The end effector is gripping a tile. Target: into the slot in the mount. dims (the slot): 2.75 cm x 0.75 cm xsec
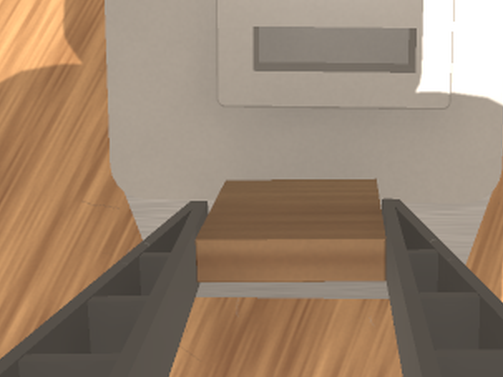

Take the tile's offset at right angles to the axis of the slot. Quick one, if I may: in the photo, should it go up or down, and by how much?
Up, 25.3 mm

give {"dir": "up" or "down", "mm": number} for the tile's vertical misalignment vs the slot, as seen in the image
{"dir": "down", "mm": 25.3}

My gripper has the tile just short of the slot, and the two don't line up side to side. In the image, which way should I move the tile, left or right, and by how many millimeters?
Right, 5.7 mm
